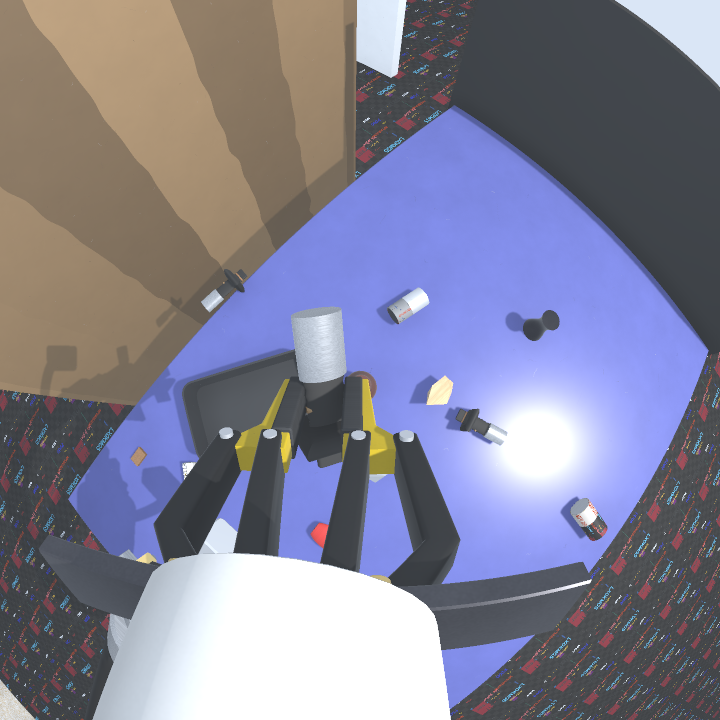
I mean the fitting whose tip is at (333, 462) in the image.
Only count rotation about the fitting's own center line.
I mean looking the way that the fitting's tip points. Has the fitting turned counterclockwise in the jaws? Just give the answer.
yes
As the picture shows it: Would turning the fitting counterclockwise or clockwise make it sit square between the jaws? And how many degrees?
clockwise, 26°
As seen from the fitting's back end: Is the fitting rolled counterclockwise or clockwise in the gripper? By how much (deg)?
counterclockwise, 26°
